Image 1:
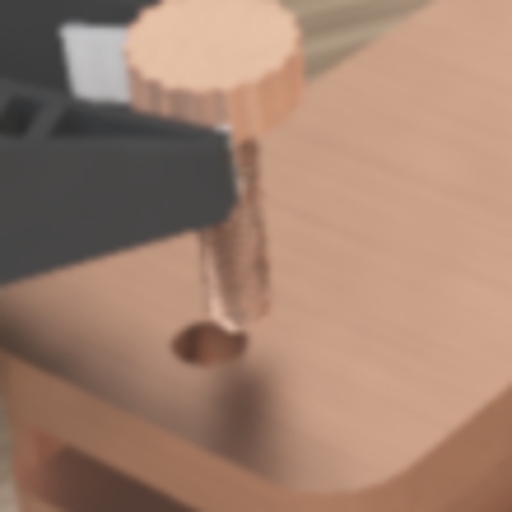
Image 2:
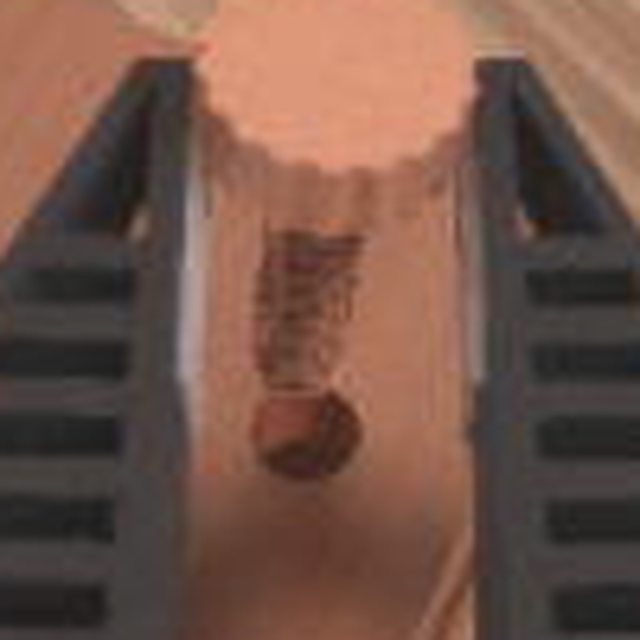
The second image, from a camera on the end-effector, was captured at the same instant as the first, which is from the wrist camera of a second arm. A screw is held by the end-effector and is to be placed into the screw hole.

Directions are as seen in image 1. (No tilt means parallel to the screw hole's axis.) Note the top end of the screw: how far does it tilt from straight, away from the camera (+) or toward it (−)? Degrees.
-5°
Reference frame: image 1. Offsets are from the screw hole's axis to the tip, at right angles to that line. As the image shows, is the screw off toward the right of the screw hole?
Yes
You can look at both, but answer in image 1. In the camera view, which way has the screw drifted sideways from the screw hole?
To the right
